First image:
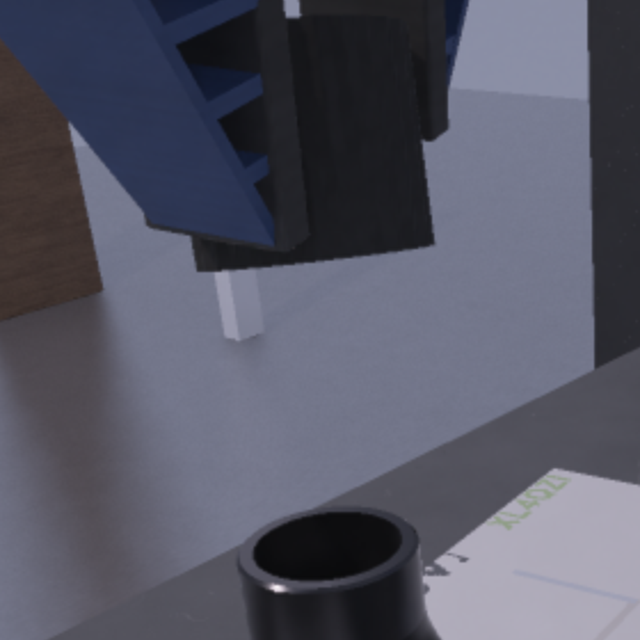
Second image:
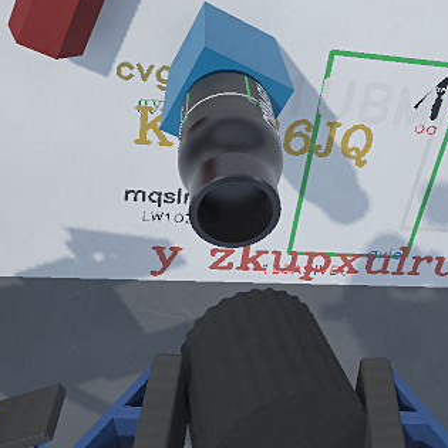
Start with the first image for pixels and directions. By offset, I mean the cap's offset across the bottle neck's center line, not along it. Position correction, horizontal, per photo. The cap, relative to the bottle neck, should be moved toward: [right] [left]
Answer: Left
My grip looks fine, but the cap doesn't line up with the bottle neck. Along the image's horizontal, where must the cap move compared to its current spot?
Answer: To the left of it.
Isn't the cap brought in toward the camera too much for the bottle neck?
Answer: Yes
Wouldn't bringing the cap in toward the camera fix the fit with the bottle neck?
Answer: No
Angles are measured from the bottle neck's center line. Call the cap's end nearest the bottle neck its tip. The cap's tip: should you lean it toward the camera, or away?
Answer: away
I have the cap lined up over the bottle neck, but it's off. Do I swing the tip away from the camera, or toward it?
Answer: Away from the camera.
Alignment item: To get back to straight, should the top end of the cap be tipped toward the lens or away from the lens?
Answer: The top end should be tipped 13° toward the lens.
